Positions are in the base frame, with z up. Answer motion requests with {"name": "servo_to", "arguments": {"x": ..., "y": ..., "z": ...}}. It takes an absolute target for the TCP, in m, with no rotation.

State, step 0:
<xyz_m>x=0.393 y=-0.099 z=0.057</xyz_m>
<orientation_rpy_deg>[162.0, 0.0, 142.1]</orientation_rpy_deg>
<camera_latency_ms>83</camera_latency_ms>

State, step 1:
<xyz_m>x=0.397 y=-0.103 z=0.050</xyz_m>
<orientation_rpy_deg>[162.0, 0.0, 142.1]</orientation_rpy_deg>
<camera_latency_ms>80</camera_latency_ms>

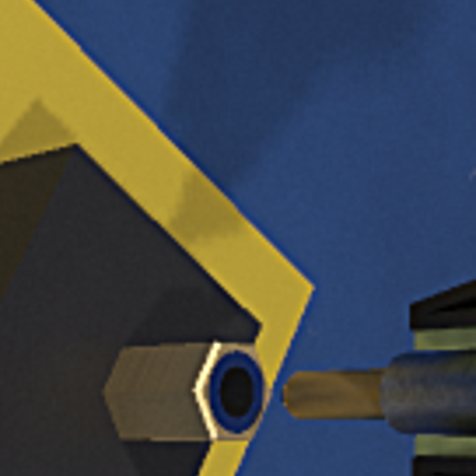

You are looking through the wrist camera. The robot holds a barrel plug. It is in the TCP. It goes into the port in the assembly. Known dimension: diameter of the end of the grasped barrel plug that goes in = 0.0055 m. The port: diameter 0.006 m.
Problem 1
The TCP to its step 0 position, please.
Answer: {"name": "servo_to", "arguments": {"x": 0.393, "y": -0.099, "z": 0.057}}
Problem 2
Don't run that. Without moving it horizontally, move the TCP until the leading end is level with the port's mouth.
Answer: {"name": "servo_to", "arguments": {"x": 0.397, "y": -0.103, "z": 0.046}}
